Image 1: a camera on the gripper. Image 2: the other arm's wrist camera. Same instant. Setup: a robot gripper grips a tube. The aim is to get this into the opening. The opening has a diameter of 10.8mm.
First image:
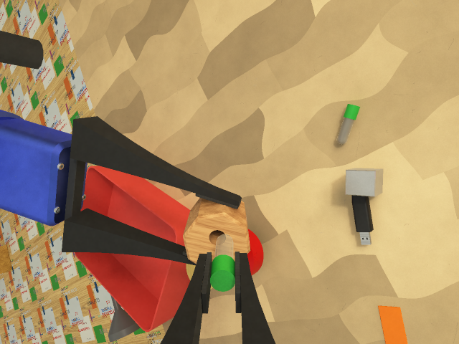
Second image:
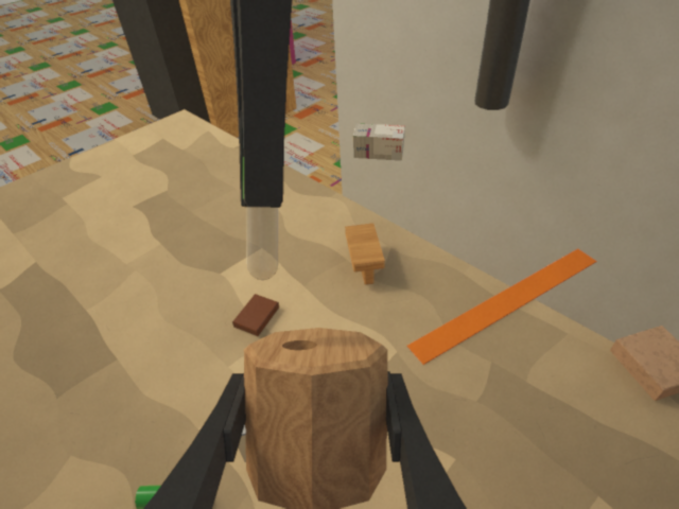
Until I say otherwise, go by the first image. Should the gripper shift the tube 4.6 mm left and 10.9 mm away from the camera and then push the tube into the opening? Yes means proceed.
Yes. It's already straight, so go ahead.
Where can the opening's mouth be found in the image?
[217, 237]
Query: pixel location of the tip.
[224, 238]
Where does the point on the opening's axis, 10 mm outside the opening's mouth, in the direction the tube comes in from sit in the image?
[216, 245]
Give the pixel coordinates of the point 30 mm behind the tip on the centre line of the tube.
[223, 271]
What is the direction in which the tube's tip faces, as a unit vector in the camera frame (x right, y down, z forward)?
[0.01, -0.31, 0.95]
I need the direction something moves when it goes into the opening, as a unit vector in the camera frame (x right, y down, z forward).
[0.00, -0.30, 0.95]
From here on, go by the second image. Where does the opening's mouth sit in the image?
[299, 345]
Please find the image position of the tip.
[262, 279]
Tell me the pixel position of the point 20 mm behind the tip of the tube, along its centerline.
[262, 215]
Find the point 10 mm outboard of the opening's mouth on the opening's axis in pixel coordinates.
[299, 313]
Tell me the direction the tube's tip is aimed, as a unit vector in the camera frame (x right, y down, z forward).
[-0.01, 0.99, 0.10]
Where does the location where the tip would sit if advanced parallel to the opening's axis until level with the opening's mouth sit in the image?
[263, 342]
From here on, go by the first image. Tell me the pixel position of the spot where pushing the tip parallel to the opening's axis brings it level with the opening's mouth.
[225, 222]
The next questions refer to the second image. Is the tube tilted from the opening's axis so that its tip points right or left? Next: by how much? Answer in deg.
left, 1 degree
